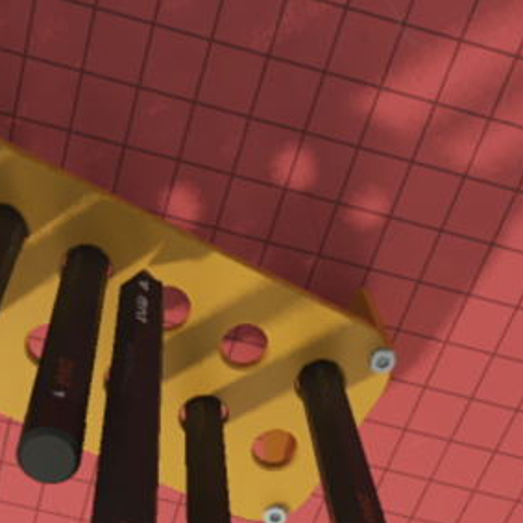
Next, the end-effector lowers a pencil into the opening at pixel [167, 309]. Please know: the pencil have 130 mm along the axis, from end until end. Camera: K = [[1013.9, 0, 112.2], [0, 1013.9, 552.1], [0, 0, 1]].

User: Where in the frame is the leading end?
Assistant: (144, 270)
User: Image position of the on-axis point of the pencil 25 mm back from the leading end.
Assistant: (140, 319)
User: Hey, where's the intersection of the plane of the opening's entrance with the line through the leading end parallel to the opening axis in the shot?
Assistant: (144, 267)
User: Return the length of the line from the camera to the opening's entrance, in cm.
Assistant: 24.7 cm
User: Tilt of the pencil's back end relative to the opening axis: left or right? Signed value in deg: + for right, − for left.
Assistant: -0.2
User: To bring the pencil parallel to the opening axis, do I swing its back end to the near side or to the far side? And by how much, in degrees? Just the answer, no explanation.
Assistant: Near side, 3.4 degrees
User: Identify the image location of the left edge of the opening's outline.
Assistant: (142, 308)
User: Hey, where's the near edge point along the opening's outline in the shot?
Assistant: (168, 286)
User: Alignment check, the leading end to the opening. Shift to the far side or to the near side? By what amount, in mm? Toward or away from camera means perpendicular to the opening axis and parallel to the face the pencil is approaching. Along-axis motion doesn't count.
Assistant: Far side, 9.9 mm
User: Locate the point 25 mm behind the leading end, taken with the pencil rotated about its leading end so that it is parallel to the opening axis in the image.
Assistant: (141, 312)
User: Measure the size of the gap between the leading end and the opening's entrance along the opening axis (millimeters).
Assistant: 1.8 mm
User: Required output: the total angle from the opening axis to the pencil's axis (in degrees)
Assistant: 3.4 degrees
